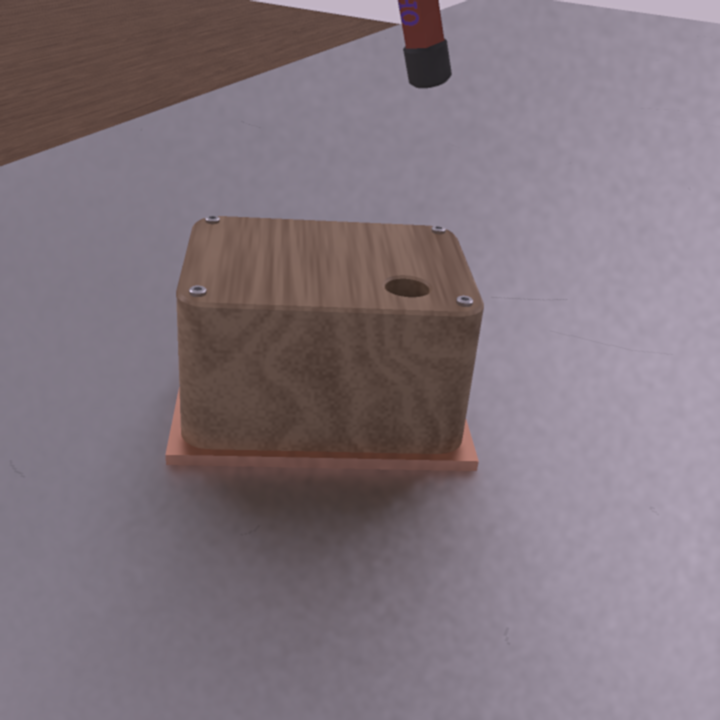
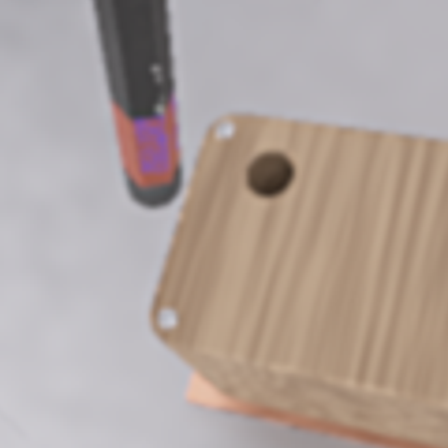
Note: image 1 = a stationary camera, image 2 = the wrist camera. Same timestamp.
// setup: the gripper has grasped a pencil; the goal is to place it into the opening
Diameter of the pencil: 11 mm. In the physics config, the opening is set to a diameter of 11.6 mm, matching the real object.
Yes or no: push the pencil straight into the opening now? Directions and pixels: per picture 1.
No. Swing the pencil's tail end 15 degrees to the right and 7 degrees further from the camera, pivoting on its bottom. Move the pencil 23.9 mm nearer to the camera. Then slide it straight in.
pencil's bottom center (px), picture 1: x=430, y=81
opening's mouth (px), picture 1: x=407, y=286
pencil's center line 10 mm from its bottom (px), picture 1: x=424, y=41
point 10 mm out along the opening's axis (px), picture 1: x=411, y=249
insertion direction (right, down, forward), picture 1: [-0.07, 0.86, 0.51]
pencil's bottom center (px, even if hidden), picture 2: x=154, y=184
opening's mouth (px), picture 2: x=269, y=172
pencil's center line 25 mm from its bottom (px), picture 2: x=146, y=124
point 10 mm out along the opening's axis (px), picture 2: x=257, y=154
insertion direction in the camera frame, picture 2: [0.32, 0.49, 0.81]
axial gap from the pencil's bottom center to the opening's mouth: 45.8 mm
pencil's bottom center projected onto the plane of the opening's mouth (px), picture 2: x=225, y=267
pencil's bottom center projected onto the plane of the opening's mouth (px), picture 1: x=411, y=249
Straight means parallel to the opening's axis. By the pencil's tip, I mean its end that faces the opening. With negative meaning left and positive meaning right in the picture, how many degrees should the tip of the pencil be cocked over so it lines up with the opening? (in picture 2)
17°
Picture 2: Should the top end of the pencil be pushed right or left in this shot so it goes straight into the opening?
Left.
